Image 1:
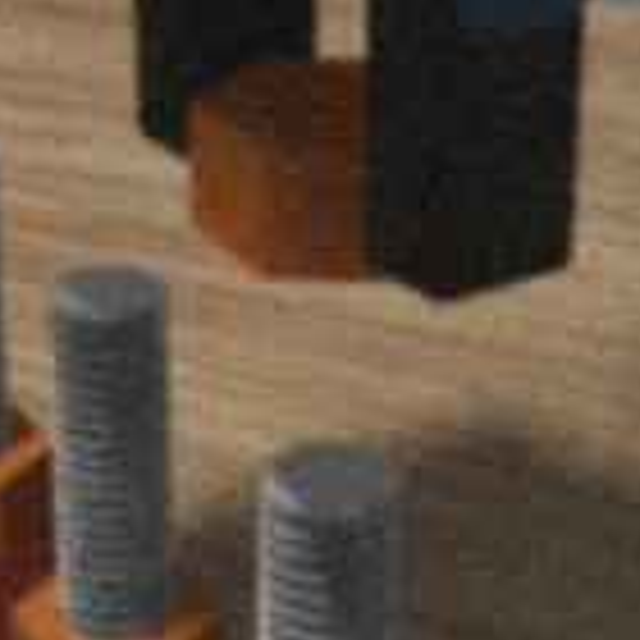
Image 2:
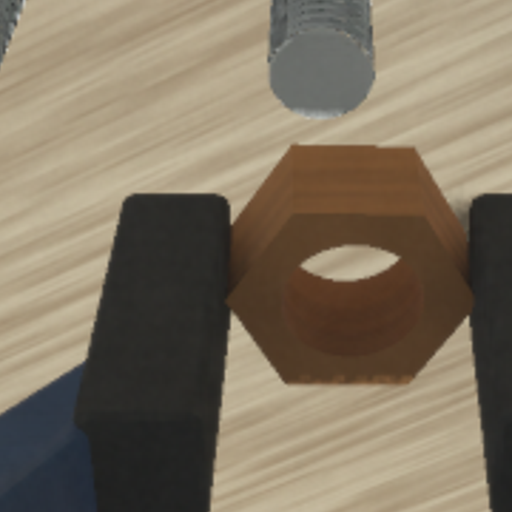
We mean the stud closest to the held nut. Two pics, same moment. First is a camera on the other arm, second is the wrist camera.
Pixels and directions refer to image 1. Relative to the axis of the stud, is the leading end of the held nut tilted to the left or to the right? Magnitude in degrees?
left, 1 degree

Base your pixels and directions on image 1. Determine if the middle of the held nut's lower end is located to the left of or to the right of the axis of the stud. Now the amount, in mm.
left, 0.1 mm

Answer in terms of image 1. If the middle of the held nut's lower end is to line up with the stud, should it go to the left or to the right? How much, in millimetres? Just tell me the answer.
right, 0.1 mm

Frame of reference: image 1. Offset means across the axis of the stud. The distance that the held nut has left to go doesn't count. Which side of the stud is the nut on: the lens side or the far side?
the lens side
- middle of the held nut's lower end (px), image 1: [334, 227]
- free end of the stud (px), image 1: [331, 473]
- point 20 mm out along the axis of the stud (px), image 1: [335, 253]
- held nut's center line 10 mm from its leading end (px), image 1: [338, 106]
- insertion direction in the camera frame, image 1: [0.03, 0.91, 0.42]
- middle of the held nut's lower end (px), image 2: [347, 228]
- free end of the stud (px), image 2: [321, 76]
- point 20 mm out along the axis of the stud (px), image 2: [321, 189]
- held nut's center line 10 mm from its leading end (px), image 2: [352, 301]
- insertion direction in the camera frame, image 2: [-0.02, -0.45, 0.89]
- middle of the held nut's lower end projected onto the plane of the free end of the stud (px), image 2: [343, 90]
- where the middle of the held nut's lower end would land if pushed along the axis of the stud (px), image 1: [329, 492]

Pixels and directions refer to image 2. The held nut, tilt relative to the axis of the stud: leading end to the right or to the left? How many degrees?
left, 2 degrees
